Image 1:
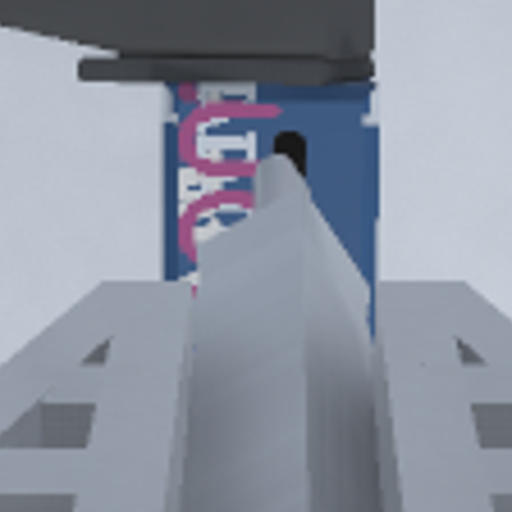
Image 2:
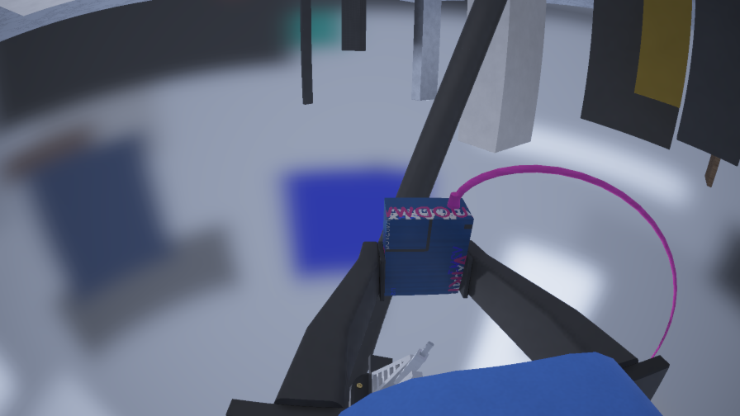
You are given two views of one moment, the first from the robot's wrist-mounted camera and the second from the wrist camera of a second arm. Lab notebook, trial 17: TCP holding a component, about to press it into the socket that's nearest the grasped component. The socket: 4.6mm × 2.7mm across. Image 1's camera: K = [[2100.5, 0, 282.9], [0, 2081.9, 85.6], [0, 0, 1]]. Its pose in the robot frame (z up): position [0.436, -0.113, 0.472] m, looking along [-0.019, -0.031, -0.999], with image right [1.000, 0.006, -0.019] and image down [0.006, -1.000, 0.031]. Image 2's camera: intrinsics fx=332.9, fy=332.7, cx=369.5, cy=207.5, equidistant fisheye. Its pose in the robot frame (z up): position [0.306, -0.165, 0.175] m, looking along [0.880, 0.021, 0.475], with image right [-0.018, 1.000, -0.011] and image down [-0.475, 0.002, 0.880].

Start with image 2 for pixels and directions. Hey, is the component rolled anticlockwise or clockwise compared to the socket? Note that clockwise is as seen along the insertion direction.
anticlockwise
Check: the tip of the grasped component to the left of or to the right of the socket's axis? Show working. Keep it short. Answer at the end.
Tip at (431, 343), socket at (440, 281)
Gap along the axis ≈ 52.5 mm
Pushed straight in, it lands at (444, 281)
Its miss has a component of 3.3 px to the right
Scale that way ≈ 1.92 px/mm
Offset = 3.3 / 1.92 = 1.7 mm
Answer: right
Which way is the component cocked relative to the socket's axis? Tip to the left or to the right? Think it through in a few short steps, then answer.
Tip at (431, 343)
30 mm back along its center line: (411, 368)
If it were straight, that would be at (424, 369)
The difference has a component of 13.6 px to the left
At about 1.46 px/mm, that's 13.6 / 1.46 = 9.3 mm
Its tail end leans asin(9.3 / 30) = 18° that way, so its tip points to the right
Answer: right
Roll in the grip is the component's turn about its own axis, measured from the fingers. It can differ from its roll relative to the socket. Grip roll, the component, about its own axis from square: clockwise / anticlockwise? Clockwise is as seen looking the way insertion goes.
anticlockwise
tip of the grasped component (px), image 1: (283, 183)
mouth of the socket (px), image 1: (289, 157)
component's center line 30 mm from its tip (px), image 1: (283, 419)
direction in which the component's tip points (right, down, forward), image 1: [0.00, -0.35, 0.94]
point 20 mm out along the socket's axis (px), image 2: (435, 307)
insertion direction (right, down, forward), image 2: [0.01, -0.87, -0.49]
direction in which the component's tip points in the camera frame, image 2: [0.33, -0.82, -0.46]
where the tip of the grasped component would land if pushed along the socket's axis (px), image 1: (287, 137)
